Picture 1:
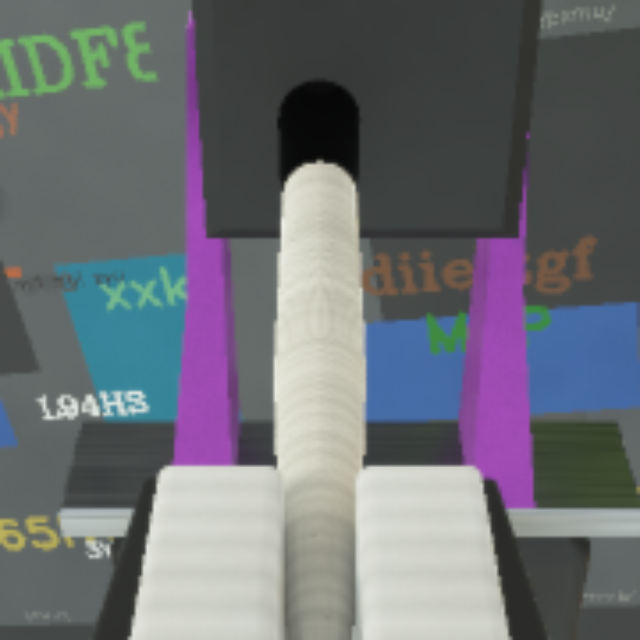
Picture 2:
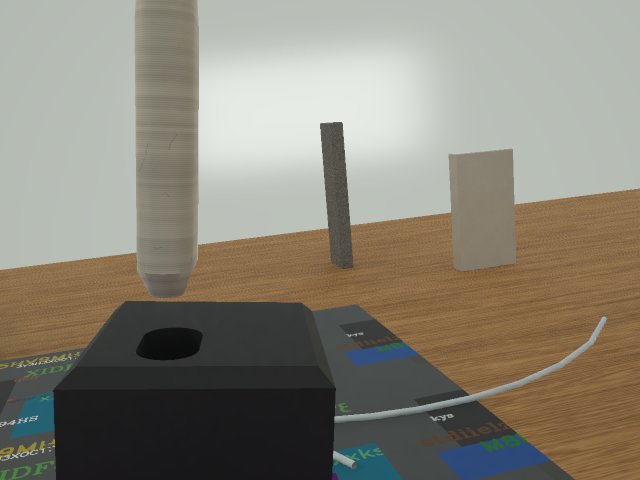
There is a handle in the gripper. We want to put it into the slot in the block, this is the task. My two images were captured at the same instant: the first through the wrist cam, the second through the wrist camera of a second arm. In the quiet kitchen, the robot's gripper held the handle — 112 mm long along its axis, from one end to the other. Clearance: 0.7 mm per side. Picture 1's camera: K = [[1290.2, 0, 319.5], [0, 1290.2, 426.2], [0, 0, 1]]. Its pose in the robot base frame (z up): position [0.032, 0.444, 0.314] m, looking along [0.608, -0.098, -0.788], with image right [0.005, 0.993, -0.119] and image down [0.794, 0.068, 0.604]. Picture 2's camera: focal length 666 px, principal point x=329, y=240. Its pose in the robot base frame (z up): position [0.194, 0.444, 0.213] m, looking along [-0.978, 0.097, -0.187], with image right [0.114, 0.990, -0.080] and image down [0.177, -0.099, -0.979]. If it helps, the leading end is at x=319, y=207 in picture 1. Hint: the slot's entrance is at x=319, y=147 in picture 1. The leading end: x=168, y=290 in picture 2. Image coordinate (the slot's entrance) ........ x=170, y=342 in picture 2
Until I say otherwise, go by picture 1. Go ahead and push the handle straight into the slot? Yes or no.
No. Move the handle 3.0 mm towards the camera. Then push it straight in.
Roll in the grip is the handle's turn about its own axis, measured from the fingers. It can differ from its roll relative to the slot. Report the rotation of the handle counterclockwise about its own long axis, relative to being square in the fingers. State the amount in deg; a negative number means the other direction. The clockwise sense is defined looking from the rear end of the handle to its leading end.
0
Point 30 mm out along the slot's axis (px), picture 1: x=318, y=282
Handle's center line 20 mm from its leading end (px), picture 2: x=168, y=151
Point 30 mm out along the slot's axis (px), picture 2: x=170, y=143
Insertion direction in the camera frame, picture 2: [-0.04, 0.99, 0.16]
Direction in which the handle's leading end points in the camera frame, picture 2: [-0.04, 0.99, 0.16]
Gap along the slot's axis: 8.9 mm
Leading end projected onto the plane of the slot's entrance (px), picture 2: x=168, y=349
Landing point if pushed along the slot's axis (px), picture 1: x=319, y=172
